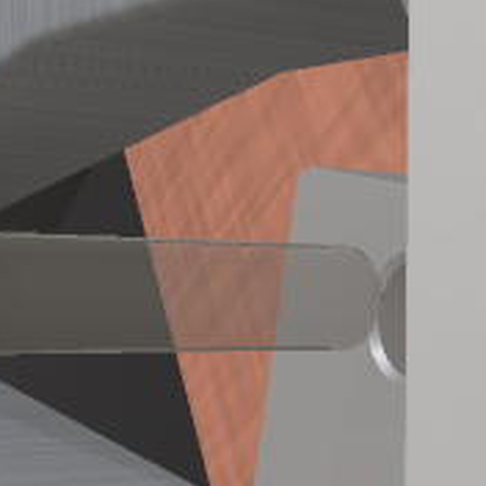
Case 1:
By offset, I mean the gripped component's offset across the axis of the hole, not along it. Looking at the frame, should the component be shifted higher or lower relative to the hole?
Lower

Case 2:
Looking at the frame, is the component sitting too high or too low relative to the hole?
Too high

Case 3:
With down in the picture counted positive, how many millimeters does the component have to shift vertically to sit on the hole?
3 mm

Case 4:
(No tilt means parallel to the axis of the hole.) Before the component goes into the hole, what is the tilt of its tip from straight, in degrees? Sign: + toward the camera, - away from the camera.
-15°

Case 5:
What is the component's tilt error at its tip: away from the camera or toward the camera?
The tip is off by 15° away from the camera.

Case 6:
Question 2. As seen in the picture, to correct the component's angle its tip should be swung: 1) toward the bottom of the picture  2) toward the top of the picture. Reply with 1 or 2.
1

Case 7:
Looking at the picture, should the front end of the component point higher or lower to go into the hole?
lower
